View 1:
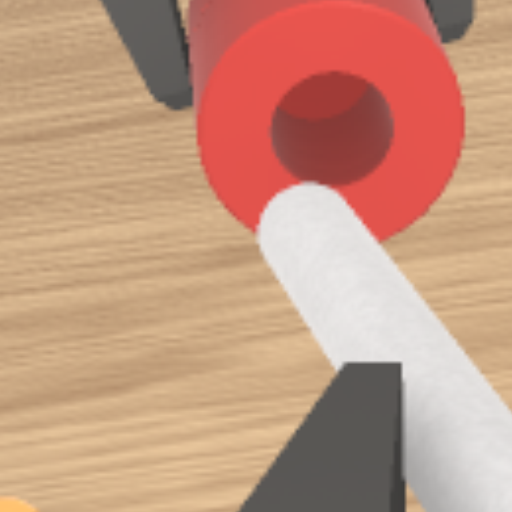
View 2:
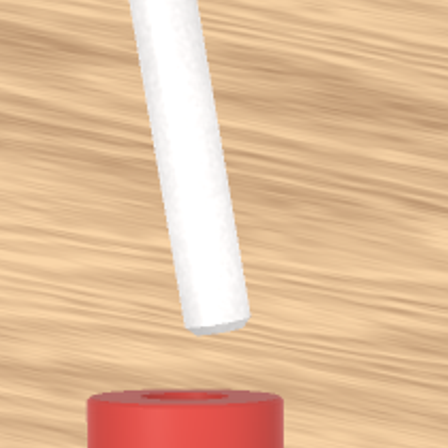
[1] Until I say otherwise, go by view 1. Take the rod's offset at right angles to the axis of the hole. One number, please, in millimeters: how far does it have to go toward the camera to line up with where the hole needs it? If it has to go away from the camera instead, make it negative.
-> +4.7 mm

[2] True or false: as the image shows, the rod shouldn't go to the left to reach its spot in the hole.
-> True

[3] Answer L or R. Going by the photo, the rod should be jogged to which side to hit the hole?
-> R

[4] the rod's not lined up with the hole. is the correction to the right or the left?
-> to the right

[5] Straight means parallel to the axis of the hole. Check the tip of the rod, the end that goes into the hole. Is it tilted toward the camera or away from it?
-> Away from it

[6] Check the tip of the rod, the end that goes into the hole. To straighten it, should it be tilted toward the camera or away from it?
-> Toward the camera

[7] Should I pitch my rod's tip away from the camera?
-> No.

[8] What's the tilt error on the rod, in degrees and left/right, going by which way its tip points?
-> 9° left

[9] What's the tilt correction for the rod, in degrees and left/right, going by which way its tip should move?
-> 9° right

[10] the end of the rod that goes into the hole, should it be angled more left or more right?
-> right
